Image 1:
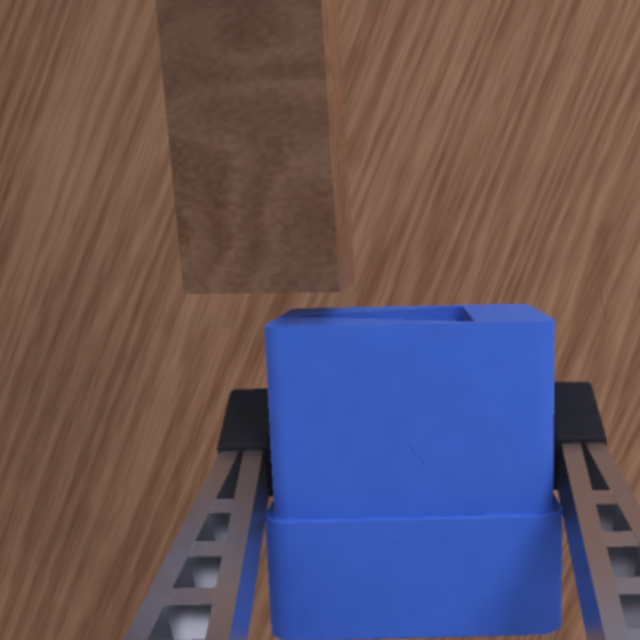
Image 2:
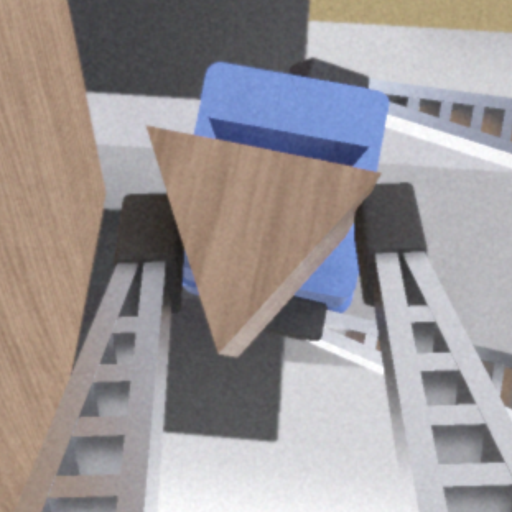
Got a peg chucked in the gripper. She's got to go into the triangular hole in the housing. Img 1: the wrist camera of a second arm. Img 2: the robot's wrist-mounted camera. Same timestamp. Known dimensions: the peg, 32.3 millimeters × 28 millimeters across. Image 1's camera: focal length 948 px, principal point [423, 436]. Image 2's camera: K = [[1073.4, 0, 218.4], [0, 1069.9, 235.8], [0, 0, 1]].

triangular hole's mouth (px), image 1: [409, 314]
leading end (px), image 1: [293, 289]
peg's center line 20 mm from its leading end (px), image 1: [284, 166]
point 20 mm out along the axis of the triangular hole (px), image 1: [406, 192]
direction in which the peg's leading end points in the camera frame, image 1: [0.05, 0.98, 0.20]
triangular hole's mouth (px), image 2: [279, 177]
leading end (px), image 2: [257, 266]
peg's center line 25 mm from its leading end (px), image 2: [254, 253]
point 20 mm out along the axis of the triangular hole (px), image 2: [281, 156]
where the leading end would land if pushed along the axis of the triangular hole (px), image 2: [257, 268]
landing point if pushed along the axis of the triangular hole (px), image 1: [294, 316]
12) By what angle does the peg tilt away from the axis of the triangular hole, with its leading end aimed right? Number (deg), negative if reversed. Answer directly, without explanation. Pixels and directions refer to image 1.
+1
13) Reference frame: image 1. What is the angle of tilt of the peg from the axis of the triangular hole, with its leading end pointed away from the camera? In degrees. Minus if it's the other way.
0
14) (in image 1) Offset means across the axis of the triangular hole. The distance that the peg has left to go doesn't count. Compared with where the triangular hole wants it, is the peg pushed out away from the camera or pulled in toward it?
Pushed out
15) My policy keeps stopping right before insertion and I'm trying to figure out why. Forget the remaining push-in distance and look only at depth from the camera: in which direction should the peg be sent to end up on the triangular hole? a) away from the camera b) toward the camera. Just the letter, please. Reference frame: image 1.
b
